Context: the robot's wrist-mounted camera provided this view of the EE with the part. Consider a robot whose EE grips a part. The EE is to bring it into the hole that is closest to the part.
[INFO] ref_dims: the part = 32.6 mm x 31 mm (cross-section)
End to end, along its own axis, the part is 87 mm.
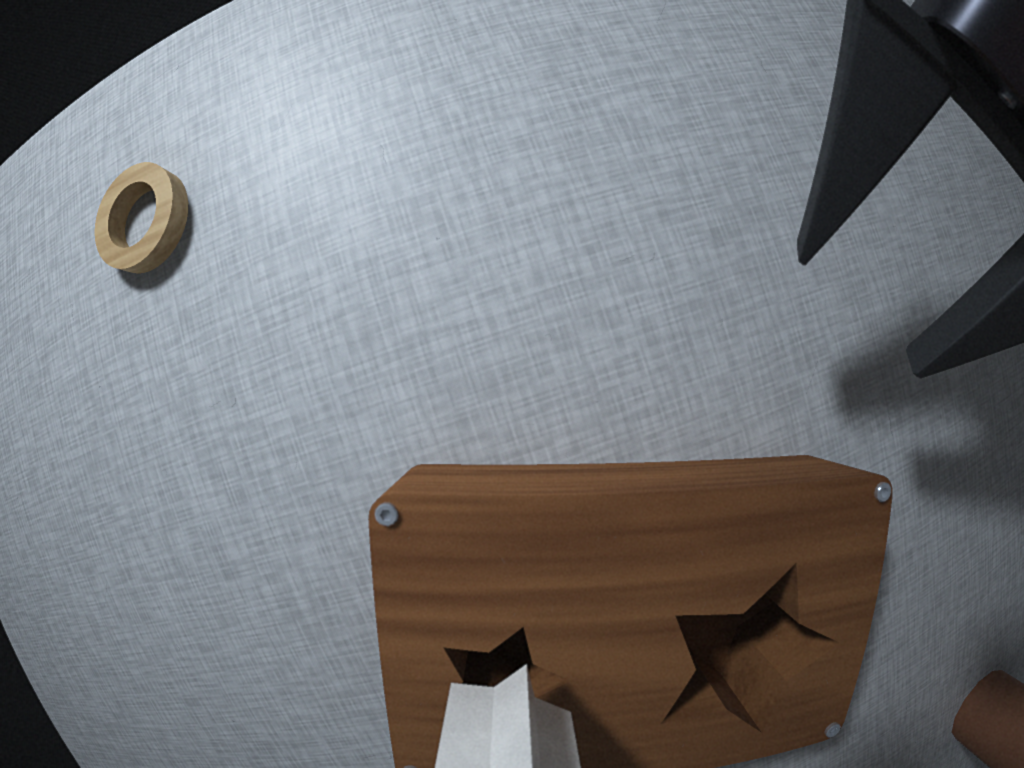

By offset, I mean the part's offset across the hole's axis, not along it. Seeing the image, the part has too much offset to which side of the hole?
The right

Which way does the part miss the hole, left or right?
right

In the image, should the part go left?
Yes
